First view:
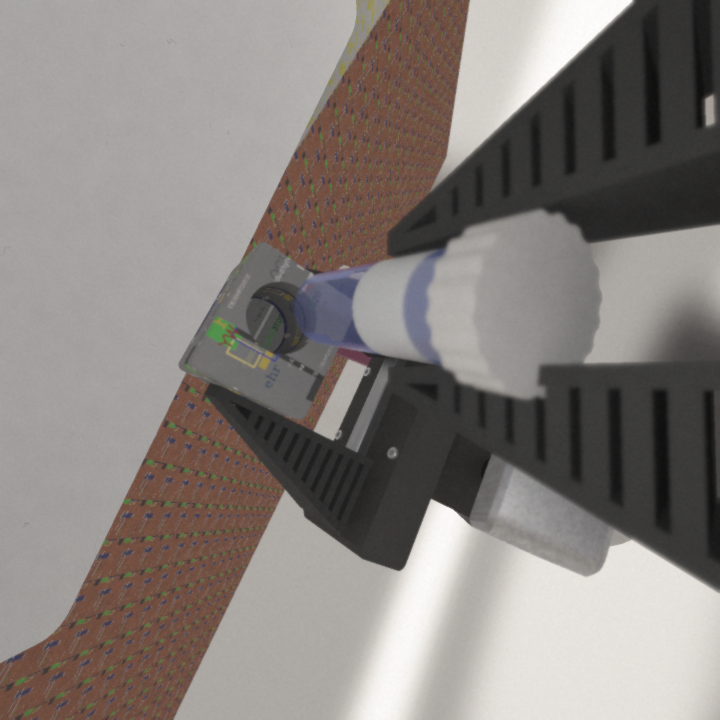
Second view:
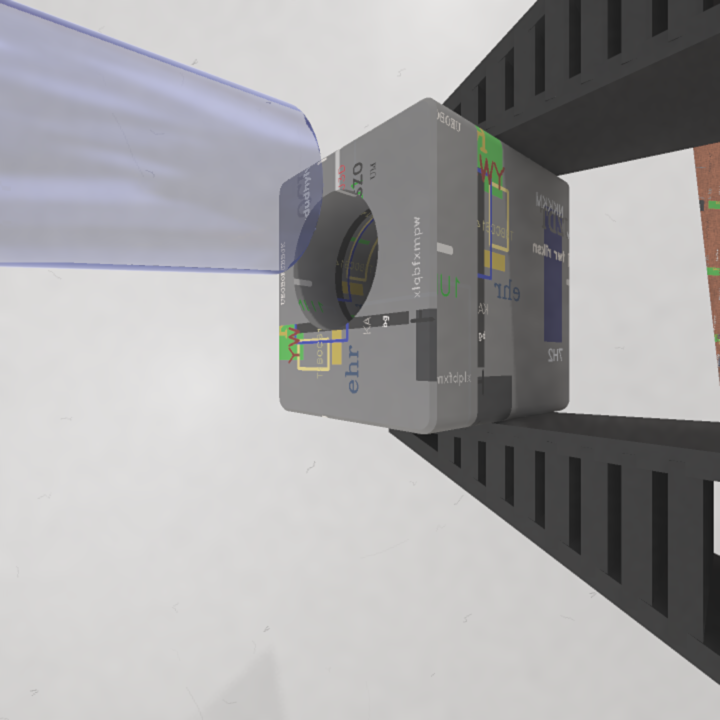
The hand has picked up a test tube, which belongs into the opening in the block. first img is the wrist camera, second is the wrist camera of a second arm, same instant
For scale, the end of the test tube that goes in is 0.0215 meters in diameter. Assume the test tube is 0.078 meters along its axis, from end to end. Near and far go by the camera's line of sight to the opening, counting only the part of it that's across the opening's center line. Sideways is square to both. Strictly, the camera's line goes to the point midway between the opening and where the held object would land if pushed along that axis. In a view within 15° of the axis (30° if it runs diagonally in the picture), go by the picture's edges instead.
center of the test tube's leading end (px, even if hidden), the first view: (327, 309)
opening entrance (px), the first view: (282, 317)
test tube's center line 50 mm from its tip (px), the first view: (427, 308)
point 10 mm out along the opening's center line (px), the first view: (292, 313)
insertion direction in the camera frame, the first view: [-0.47, 0.03, 0.88]
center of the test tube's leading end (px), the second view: (276, 193)
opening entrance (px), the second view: (330, 261)
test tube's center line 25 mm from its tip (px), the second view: (51, 151)
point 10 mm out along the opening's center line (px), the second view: (279, 251)
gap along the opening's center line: 14.7 mm
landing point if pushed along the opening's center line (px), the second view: (359, 217)
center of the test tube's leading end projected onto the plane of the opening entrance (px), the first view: (309, 314)

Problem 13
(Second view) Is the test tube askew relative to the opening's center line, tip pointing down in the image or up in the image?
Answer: up

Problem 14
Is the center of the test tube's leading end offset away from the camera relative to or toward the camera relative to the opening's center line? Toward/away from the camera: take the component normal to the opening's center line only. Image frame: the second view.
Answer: toward

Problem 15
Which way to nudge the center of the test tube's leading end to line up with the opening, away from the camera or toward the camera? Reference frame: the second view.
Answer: away

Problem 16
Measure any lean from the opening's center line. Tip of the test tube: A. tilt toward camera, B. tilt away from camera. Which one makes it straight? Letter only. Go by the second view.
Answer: A

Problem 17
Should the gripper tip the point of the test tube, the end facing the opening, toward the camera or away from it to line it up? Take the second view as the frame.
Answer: Toward the camera

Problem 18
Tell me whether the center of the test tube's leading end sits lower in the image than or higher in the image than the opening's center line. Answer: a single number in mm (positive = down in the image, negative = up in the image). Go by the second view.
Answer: -7.8

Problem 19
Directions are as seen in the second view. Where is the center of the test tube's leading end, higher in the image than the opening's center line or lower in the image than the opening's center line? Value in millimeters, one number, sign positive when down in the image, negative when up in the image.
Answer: -7.8
